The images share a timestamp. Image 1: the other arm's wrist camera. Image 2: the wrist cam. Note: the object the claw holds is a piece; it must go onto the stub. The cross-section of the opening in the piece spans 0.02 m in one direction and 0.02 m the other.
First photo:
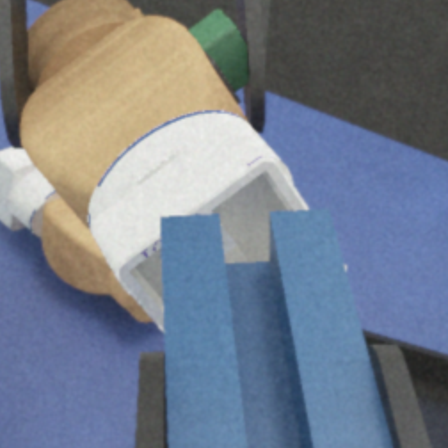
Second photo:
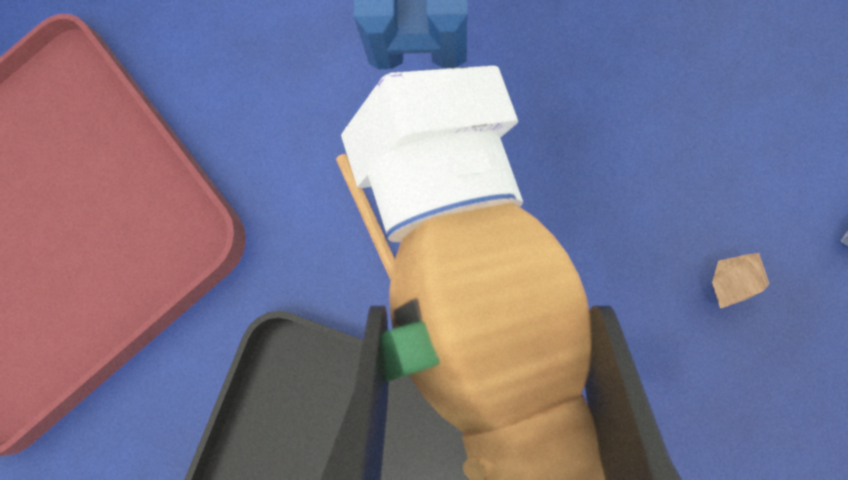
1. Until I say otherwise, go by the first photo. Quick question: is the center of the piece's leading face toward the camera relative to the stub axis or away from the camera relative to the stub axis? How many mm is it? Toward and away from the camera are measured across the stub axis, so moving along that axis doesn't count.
4.9 mm away
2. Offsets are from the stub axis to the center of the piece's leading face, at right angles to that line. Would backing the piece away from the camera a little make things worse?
Yes
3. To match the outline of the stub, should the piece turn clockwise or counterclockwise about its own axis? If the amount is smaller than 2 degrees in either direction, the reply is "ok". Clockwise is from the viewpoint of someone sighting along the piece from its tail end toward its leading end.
counterclockwise
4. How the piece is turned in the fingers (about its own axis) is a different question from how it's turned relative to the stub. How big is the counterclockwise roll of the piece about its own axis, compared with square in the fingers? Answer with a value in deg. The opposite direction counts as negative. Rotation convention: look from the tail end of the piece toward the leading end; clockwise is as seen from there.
-28
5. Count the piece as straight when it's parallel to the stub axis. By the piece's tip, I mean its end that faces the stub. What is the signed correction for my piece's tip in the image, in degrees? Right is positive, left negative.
-18°
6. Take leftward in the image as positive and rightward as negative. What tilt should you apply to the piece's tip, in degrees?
18°
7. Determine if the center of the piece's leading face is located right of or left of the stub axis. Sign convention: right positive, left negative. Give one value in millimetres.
-0.8
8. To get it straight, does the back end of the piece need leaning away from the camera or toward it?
Away from the camera
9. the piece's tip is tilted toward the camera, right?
no
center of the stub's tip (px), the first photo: (243, 272)
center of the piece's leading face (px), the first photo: (236, 272)
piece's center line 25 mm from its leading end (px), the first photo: (168, 176)
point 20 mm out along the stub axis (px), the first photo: (230, 185)
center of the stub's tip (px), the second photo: (414, 51)
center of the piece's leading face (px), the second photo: (417, 101)
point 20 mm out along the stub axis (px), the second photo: (413, 162)
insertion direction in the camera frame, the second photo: [0.00, -0.99, 0.17]
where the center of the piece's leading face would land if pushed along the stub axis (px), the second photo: (417, 63)
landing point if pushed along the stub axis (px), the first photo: (241, 307)
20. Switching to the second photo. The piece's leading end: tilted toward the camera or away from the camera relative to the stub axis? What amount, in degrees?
2 degrees away
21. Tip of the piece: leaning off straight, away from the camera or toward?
Away
